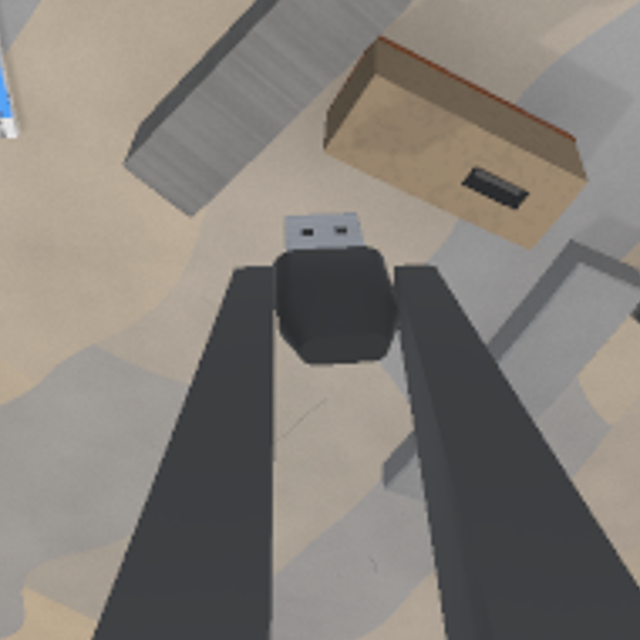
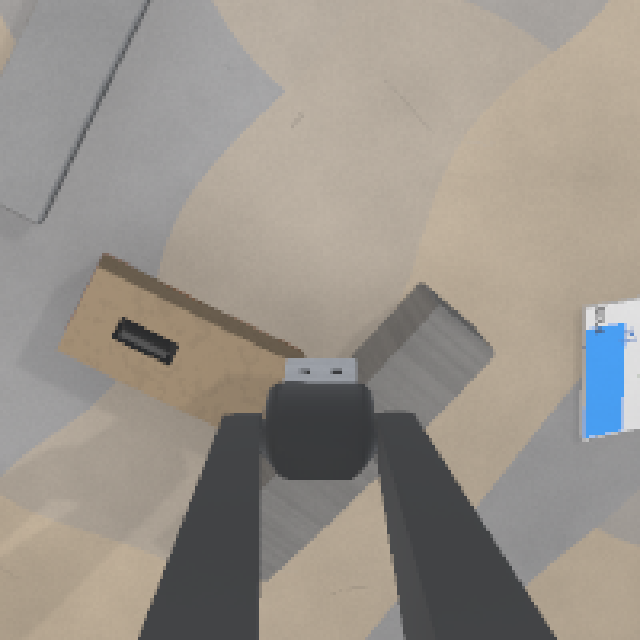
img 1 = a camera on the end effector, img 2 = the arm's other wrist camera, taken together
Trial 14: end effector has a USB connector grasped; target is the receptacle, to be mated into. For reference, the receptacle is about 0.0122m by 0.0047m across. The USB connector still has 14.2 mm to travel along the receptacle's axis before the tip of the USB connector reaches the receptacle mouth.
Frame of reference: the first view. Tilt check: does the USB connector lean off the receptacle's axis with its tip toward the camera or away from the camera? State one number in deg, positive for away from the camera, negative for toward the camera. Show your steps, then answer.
Tip at (320, 224)
30 mm back along its center line: (342, 338)
If it were straight, that would be at (307, 355)
The difference has a component of 14.0 px toward the camera
At about 5.0 px/mm, that's 14.0 / 5.0 = 2.8 mm
Its back end leans asin(2.8 / 30) = 5° that way, so its tip points away from the camera
So: 5

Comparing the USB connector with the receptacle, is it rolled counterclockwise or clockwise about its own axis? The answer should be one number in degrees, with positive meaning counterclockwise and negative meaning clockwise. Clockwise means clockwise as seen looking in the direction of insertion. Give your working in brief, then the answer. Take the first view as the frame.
Across its tip, its midline runs from (283, 226) to (356, 223)
Matched to the receptacle, that would run from (288, 211) to (351, 237)
So it's rolled about 28° counterclockwise
So: 28

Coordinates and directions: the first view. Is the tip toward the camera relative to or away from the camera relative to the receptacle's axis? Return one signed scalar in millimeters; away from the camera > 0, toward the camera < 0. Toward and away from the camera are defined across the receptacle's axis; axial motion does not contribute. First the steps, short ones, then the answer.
The first view: tip at (320, 224), receptacle at (495, 188)
The second view: tip at (320, 369), receptacle at (145, 341)
Let g be the gap along the axis, d the offset away from the first view's camera, and s the offset to the right in the first view
s ≈ -30.3 mm
In the first view it looks 0.9 mm out along the axis: 0.6 g + 0.79 d + 0.12 s = 0.9
In the second view it looks 0.3 mm out along the axis: 0.28 g - 0.92 d + 0.27 s = 0.3
Solving: g = 14.1 mm, d = -4.9 mm
So: -4.9

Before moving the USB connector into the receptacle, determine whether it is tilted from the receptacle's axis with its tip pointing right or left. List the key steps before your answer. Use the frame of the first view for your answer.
Tip at (320, 224)
30 mm back along its center line: (342, 338)
If it were straight, that would be at (307, 355)
The difference has a component of 36.9 px right
At about 7.27 px/mm, that's 36.9 / 7.27 = 5.1 mm
Its back end leans asin(5.1 / 30) = 10° that way, so its tip points left
So: Left
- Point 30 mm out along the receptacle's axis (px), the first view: (515, 302)
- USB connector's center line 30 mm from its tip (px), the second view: (318, 456)
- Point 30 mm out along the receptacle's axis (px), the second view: (137, 395)
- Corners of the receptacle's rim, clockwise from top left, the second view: (121, 316), (180, 345), (169, 366), (110, 337)
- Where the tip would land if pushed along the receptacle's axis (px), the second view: (309, 346)
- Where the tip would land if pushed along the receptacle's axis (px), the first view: (324, 175)
